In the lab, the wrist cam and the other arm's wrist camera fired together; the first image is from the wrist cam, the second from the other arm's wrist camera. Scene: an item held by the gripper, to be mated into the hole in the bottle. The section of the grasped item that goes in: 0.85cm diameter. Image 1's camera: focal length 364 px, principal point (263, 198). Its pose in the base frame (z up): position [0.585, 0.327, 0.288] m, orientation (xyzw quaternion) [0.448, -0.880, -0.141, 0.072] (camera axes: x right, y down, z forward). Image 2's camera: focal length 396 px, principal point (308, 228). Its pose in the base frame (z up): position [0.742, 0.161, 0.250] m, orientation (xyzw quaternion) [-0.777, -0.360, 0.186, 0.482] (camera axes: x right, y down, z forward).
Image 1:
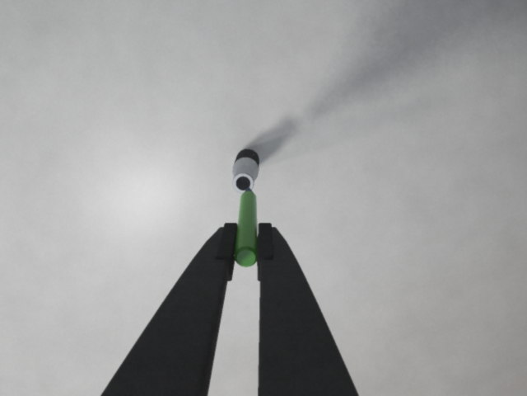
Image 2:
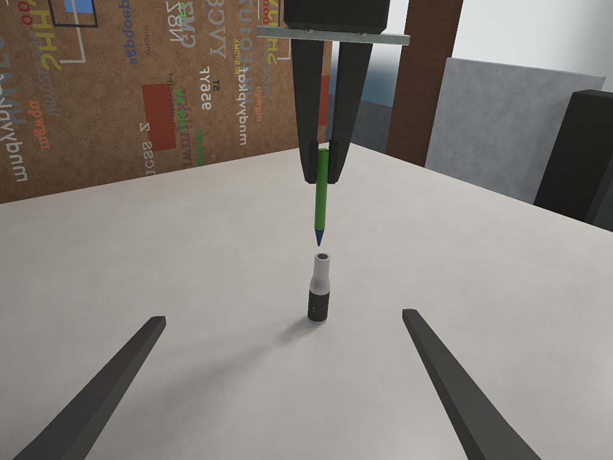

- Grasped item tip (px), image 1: (248, 188)
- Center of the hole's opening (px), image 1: (243, 183)
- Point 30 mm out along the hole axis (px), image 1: (240, 198)
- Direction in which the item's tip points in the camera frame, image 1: [-0.03, -0.34, 0.94]
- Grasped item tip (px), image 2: (318, 246)
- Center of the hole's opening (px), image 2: (322, 256)
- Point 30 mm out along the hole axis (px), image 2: (325, 225)
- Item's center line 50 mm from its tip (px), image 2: (321, 191)
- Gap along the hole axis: 10.2 mm
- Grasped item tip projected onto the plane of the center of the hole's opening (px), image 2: (317, 256)
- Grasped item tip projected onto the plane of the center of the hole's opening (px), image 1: (249, 184)
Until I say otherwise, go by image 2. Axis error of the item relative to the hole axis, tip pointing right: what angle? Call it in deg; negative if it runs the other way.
2
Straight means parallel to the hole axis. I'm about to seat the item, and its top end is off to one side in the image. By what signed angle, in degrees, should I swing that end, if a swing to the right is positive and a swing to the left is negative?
2°
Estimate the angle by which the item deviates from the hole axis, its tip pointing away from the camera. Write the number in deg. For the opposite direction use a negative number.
-1
